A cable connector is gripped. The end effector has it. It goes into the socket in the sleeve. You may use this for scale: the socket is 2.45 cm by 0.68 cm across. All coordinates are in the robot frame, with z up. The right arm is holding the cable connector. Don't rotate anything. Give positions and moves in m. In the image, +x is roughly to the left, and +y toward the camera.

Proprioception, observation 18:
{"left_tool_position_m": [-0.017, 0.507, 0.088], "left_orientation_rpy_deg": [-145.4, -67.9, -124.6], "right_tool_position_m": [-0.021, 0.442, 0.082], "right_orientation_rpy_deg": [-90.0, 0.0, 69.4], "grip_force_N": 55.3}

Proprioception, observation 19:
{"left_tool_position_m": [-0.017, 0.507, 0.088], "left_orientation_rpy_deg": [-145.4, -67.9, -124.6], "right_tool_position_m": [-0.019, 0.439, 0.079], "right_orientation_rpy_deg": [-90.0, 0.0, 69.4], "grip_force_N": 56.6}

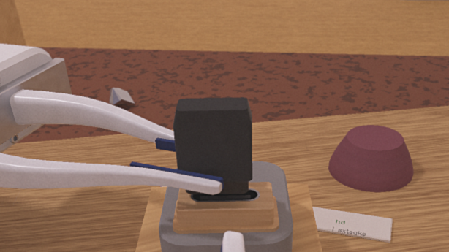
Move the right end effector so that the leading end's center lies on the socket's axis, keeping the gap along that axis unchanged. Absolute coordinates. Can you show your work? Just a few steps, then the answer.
Now at [-0.019, 0.439, 0.079]
Move by [-0.003, 0.000, 0.000]
x: -0.019 - 0.003 = -0.022
y: 0.439 + 0.000 = 0.439
z: 0.079 + 0.000 = 0.079
So: [-0.022, 0.439, 0.079]
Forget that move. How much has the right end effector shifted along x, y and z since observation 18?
[0.002, -0.003, -0.003]
